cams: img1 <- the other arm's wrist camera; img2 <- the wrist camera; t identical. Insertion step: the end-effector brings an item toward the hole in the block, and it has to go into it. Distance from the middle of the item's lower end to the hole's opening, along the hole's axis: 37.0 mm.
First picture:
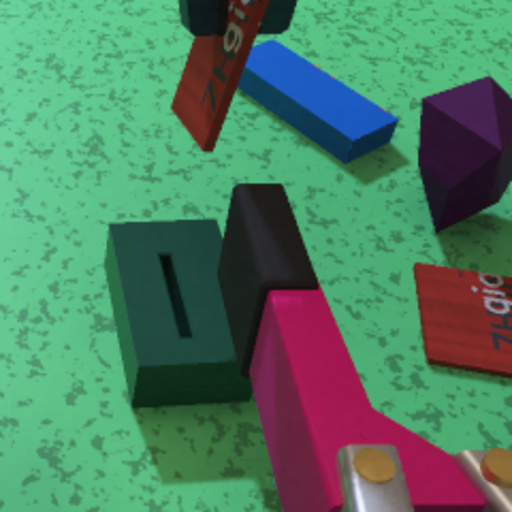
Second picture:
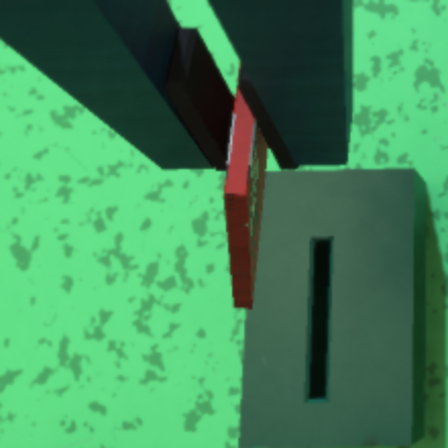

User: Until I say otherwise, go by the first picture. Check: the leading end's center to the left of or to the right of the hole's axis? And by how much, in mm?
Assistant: 3.5 mm left
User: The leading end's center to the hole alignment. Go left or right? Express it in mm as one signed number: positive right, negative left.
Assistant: +3.5
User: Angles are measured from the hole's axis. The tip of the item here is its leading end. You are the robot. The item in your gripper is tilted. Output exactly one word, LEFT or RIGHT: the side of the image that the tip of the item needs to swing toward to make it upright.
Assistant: RIGHT
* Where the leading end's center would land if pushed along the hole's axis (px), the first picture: [167, 257]
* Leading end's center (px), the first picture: [190, 129]
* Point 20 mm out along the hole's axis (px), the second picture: [284, 314]
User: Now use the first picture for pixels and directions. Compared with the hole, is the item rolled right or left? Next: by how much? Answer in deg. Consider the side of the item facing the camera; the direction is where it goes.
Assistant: 0 degrees
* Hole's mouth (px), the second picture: [319, 318]
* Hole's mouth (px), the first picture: [175, 293]
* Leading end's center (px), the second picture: [252, 215]
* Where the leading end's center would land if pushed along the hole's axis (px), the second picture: [322, 245]
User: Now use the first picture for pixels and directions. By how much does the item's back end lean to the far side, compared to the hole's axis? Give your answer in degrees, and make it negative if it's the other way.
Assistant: +20
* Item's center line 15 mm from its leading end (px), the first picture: [215, 59]
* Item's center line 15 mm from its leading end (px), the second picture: [251, 161]
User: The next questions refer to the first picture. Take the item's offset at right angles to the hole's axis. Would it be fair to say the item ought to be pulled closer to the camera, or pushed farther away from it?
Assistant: pulled
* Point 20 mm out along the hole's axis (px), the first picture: [188, 229]
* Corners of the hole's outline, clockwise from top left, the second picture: [313, 240], [330, 240], [325, 399], [307, 399]
